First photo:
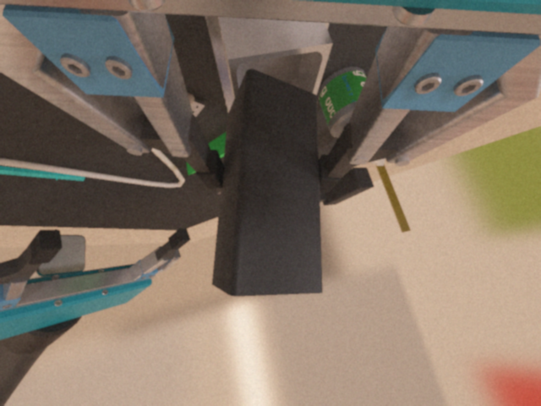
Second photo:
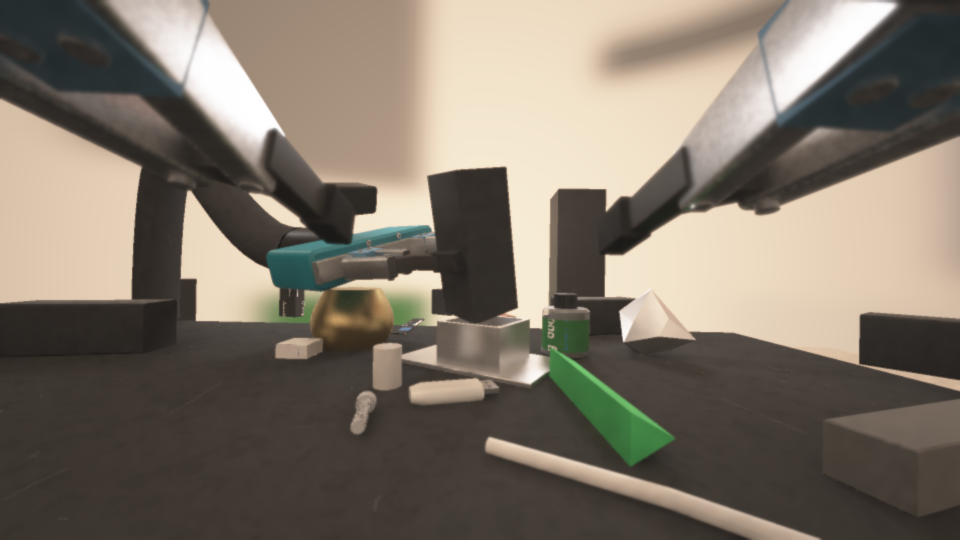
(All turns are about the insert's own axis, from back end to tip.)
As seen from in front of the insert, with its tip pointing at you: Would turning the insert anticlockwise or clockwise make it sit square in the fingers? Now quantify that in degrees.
Clockwise, 23.1°
